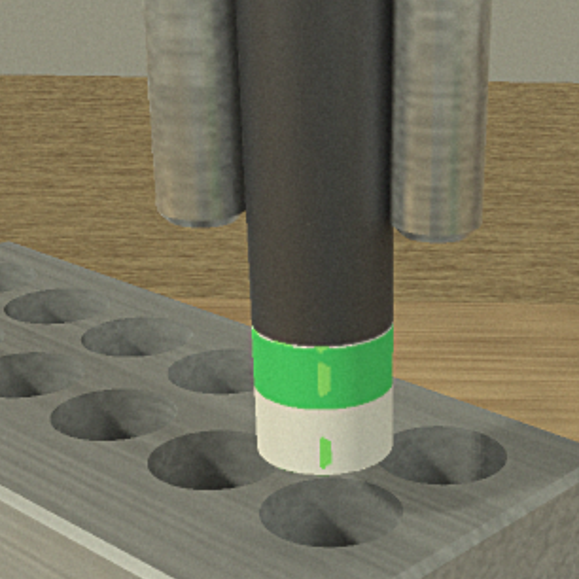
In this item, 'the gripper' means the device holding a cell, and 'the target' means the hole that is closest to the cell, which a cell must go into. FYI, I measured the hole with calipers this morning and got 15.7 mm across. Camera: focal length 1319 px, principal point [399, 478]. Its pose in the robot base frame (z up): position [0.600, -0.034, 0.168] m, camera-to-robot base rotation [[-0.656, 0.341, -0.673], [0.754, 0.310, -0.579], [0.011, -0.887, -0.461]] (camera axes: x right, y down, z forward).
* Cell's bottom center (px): [325, 447]
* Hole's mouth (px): [331, 511]
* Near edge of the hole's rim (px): [332, 547]
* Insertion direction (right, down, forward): [-0.01, 0.89, 0.46]
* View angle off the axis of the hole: 61°
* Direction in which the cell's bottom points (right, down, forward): [-0.01, 0.89, 0.46]
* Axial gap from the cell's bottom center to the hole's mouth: 7.8 mm
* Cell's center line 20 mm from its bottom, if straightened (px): [322, 265]
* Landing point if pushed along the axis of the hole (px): [326, 511]
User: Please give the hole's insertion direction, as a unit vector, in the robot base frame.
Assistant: [0.00, 0.00, -1.00]
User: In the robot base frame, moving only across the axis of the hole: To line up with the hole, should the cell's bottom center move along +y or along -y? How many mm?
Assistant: +y, 0.4 mm
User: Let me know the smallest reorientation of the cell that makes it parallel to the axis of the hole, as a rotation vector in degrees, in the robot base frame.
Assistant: [0, 0, 0]
